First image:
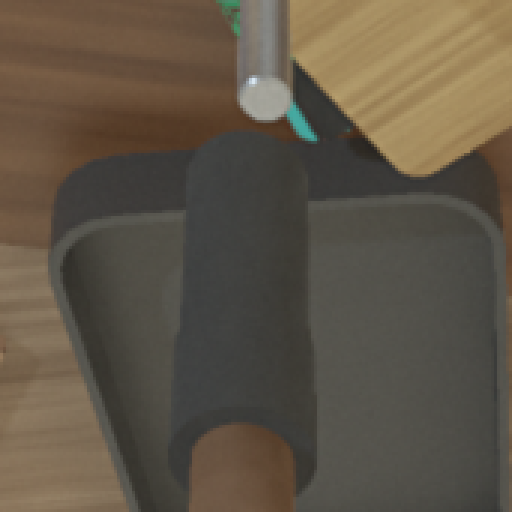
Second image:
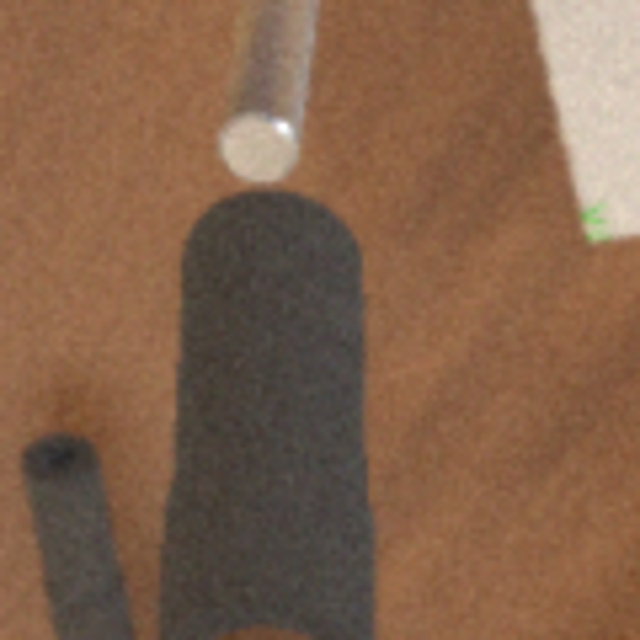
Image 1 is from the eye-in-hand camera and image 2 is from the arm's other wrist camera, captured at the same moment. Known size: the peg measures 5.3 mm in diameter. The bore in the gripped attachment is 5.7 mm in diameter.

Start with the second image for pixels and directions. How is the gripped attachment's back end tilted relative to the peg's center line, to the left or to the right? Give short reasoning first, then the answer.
Leading end at (273, 264)
30 mm back along its center line: (268, 608)
If it were straight, that would be at (226, 598)
The difference has a component of 42.3 px to the right
At about 18.15 px/mm, that's 42.3 / 18.15 = 2.3 mm
Its back end leans asin(2.3 / 30) = 4° that way, so its leading end points to the left
Answer: right
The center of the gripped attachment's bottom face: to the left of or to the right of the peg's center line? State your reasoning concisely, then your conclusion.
Leading end at (273, 264), peg at (257, 151)
Gap along the axis ≈ 13.0 mm
Pushed straight on, it lands at (290, 141)
Its miss has a component of 30.7 px to the right
Scale that way ≈ 15.47 px/mm
Offset = 30.7 / 15.47 = 2.0 mm
Answer: right
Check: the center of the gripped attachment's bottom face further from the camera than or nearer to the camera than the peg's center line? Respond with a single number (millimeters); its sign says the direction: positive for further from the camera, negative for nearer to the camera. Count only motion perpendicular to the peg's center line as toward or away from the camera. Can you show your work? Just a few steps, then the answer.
The second image: leading end at (273, 264), peg at (257, 151)
The first image: leading end at (247, 180), peg at (265, 101)
Let g be the gap along the axis, d the offset away from the second image's camera, and s the offset to the right in the second image
s ≈ 2.0 mm
In the second image it looks 6.3 mm out along the axis: 0.56 g + 0.83 d - 0.01 s = 6.3
In the first image it looks 6.9 mm out along the axis: 0.63 g - 0.18 d - 0.75 s = 6.9
Solving: g = 13.0 mm, d = -1.2 mm
Answer: -1.2
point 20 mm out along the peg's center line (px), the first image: (266, 248)
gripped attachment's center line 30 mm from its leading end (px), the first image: (243, 411)
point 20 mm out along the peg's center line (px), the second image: (228, 345)
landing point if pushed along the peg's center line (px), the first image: (247, 86)
